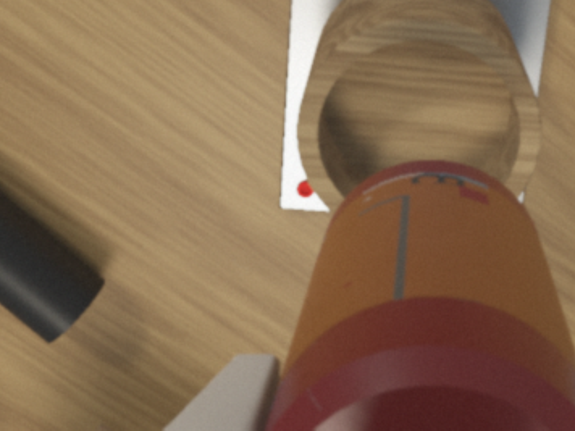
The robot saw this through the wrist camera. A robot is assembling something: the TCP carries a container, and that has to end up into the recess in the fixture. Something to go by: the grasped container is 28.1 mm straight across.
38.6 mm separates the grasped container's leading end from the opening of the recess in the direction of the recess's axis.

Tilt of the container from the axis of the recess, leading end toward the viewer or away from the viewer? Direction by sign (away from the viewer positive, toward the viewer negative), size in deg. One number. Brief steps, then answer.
If it were straight, the container would be seen about 31° from end-on
It's seen about 23° from end-on
Its back end leans 31 - 23 = 8° toward the viewer, so its leading end points away from the viewer
=> 8
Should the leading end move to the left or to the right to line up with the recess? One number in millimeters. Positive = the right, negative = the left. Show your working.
Leading end at [431, 260], recess at [419, 137]
Gap along the axis ≈ 38.6 mm
Pushed straight in, it lands at [423, 140]
Its miss has a component of 4.2 px to the right
Scale that way ≈ 5.97 px/mm
Offset = 4.2 / 5.97 = 0.7 mm
=> -0.7
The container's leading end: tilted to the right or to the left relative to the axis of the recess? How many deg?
Right, 1 degree
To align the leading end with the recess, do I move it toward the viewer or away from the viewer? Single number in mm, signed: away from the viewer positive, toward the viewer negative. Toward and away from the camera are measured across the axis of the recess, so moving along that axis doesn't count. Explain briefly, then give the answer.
Leading end at [431, 260], recess at [419, 137]
Gap along the axis ≈ 38.6 mm
Pushed straight in, it lands at [423, 140]
Its miss has a component of 3.7 px away from the viewer
Scale that way ≈ 5.51 px/mm
Offset = 3.7 / 5.51 = 0.7 mm
=> -0.7
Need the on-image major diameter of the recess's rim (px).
203 px
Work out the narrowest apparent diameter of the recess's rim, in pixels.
186 px
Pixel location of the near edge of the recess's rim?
[413, 40]
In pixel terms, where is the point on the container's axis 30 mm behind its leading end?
[432, 385]
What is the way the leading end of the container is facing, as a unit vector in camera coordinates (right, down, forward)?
[0.02, -0.17, 0.99]
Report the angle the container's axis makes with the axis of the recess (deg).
8 degrees
